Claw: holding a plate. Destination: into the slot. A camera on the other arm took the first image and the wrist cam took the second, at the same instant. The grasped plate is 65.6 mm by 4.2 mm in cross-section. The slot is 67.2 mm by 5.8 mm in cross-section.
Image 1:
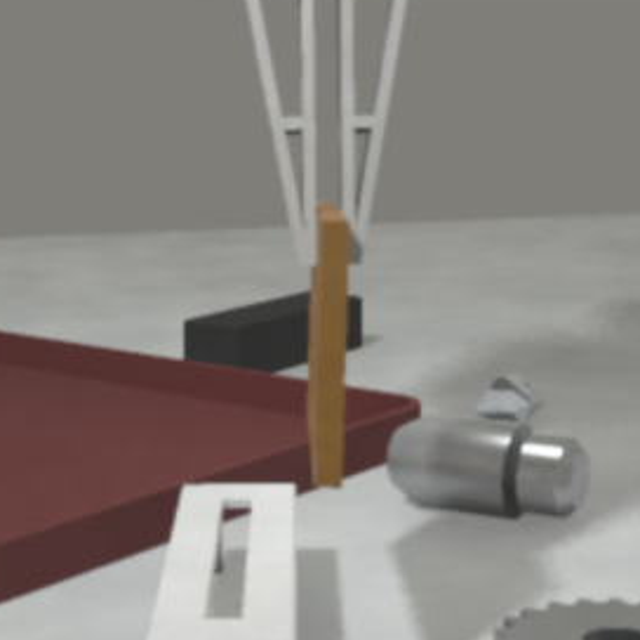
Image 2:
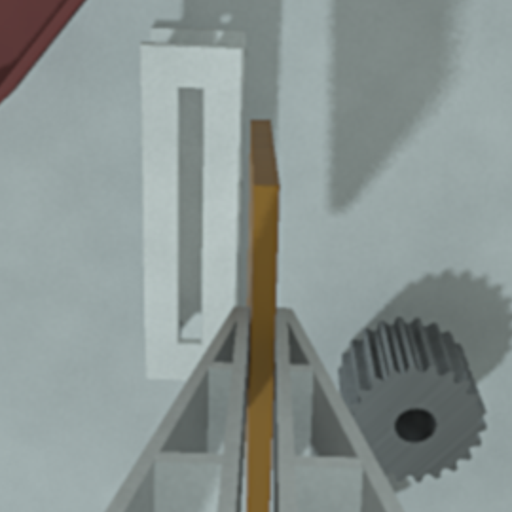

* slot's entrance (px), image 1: [231, 550]
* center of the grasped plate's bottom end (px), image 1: [322, 449]
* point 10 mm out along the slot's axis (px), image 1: [230, 496]
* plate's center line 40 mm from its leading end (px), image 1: [328, 218]
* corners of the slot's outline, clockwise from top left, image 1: [223, 497], [252, 497], [241, 617], [205, 617]
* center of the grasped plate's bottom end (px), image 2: [257, 265]
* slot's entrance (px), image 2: [190, 222]
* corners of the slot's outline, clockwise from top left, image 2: [178, 87], [204, 88], [201, 343], [178, 342]
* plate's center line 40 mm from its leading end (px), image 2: [262, 366]
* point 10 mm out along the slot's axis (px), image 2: [186, 242]
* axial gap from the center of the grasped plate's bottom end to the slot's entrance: 0.019 m
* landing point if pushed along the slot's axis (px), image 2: [258, 227]
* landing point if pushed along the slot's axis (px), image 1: [323, 550]
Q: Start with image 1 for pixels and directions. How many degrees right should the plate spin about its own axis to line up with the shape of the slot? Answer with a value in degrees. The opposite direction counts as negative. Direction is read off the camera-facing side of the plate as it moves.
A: -1
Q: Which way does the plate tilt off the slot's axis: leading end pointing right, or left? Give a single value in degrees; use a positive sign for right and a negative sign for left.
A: -2
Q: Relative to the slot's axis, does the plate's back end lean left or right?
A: right
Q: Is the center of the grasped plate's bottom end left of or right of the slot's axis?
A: right
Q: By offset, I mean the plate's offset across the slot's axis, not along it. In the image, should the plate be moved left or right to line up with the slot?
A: Left
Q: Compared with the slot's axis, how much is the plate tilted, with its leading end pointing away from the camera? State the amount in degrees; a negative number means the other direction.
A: -4
